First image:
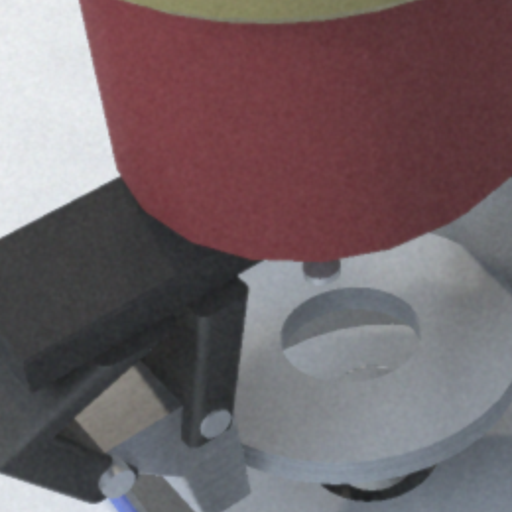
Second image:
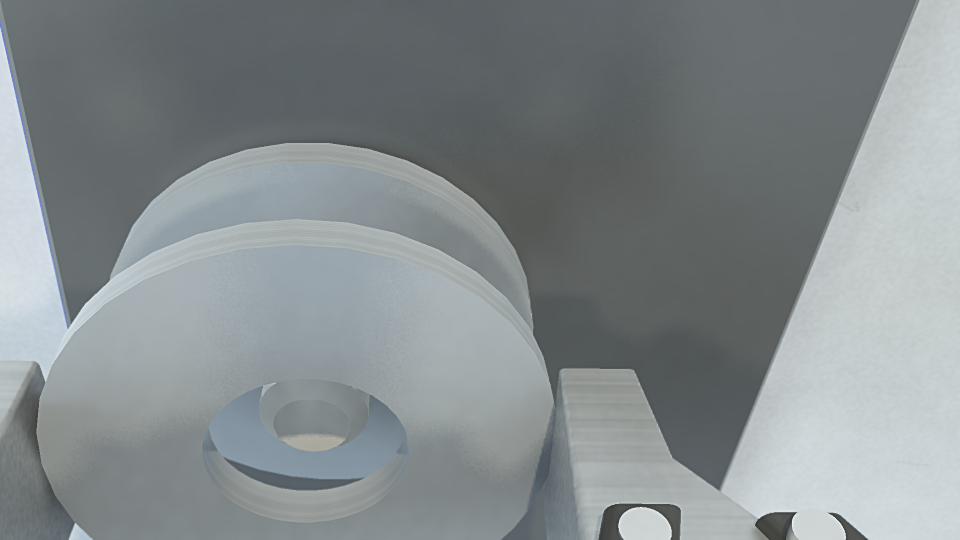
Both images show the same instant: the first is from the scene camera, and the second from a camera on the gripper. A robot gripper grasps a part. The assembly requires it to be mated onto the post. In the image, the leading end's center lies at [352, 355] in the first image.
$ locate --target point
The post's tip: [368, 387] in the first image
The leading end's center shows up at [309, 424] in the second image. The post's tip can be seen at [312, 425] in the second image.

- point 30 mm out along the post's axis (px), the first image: [355, 251]
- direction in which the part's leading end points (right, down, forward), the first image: [-0.04, 0.82, 0.57]
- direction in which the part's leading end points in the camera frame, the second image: [-0.11, -0.58, 0.81]
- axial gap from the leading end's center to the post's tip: 3.7 mm
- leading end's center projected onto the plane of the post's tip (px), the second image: [312, 400]
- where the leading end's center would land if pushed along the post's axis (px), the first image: [354, 371]
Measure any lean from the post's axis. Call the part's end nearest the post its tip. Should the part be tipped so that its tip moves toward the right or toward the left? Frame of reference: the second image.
Its tip should move toward the right.
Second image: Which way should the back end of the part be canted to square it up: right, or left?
It should be canted left.
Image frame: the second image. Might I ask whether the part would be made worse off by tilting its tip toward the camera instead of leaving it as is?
No
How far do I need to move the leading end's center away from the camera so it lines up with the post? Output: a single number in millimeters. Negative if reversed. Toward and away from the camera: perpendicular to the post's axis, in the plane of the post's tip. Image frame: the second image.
4.3
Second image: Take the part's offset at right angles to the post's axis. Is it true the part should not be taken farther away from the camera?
No
